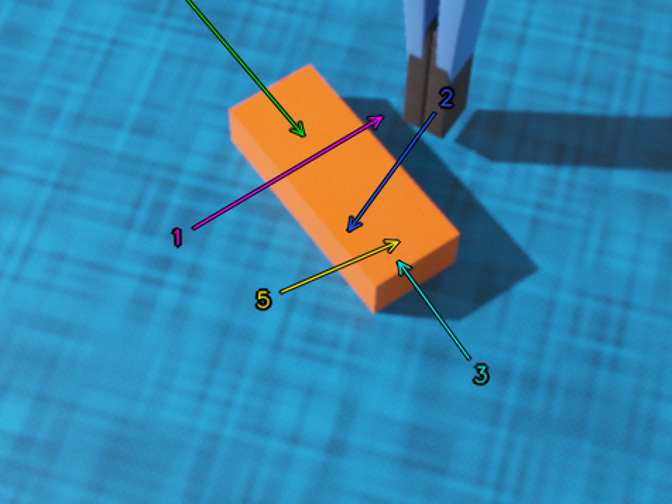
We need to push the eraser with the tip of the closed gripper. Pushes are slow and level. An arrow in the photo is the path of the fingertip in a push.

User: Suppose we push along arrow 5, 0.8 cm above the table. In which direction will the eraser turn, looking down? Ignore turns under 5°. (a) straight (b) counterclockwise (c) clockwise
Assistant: b
